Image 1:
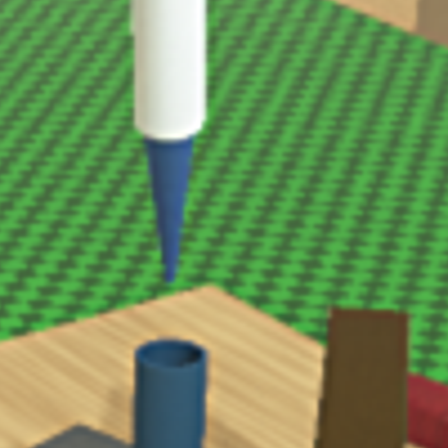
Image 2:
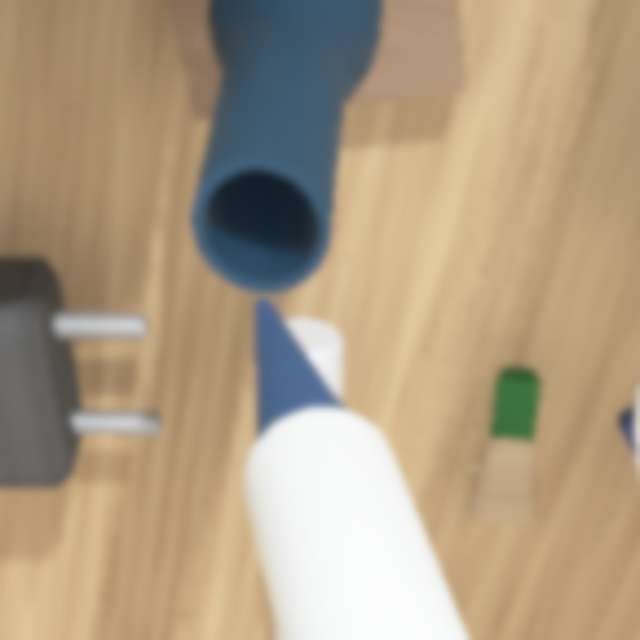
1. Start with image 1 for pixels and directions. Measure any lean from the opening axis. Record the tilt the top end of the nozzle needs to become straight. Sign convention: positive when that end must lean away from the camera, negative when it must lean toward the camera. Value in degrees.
13.4°

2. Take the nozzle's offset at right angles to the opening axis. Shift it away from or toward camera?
Away

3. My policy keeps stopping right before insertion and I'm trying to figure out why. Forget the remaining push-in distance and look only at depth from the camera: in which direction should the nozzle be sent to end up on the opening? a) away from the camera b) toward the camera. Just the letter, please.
a

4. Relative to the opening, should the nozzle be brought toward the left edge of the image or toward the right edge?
It should be brought toward the right edge.

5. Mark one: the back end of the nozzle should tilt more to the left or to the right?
right

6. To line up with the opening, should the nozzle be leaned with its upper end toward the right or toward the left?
Its upper end should be leaned toward the right.
